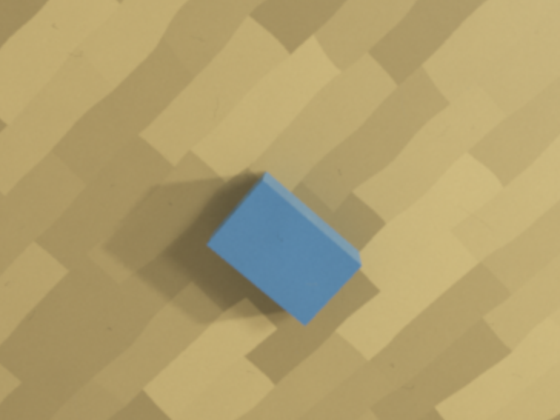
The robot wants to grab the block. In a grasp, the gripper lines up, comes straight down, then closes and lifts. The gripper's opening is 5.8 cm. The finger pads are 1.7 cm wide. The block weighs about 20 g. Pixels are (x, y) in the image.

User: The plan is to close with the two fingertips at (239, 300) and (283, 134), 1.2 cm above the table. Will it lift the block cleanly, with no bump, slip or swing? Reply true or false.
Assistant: true
